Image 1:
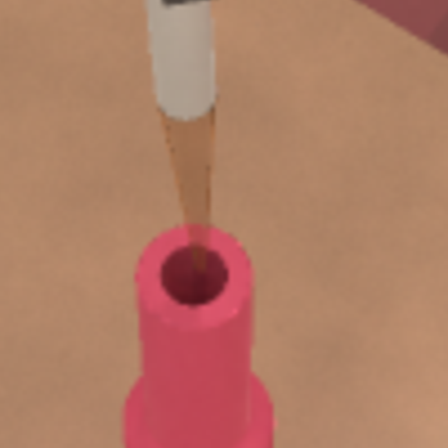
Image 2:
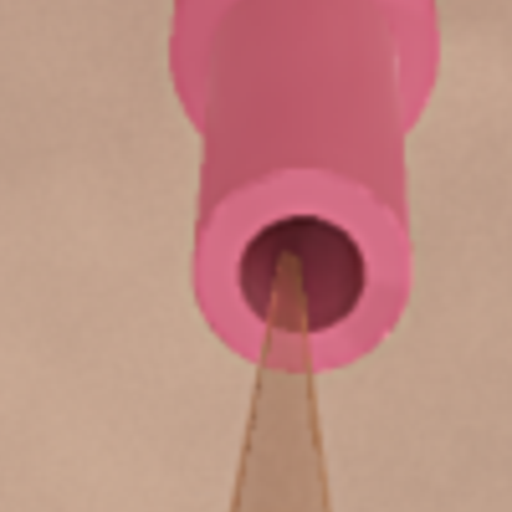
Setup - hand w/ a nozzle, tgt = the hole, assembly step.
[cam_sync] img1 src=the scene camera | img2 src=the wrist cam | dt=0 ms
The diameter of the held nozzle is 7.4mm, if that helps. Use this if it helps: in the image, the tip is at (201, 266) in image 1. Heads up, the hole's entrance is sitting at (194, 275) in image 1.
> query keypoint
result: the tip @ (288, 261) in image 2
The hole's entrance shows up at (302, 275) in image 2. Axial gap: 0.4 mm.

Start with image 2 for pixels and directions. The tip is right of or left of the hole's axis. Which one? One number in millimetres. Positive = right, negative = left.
-1
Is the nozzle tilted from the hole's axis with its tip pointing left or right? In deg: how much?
0 degrees
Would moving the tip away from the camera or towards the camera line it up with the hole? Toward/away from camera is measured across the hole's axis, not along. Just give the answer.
Away
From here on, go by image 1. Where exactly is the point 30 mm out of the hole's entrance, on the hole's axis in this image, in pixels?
(191, 171)
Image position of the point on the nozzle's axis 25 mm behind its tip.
(193, 180)
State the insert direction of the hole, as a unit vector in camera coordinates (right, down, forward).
[0.02, 0.45, 0.89]
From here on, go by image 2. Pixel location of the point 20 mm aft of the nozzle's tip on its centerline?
(285, 380)
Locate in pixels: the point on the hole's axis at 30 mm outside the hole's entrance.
(300, 449)
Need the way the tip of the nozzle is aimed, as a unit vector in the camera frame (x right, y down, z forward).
[0.05, -0.50, 0.86]
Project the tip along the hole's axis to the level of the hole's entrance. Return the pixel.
(288, 259)
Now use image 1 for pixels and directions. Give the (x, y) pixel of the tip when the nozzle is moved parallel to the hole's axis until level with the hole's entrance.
(201, 267)
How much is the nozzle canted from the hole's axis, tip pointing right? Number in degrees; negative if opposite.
2
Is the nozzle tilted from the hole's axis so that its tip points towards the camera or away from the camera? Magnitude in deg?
0 degrees
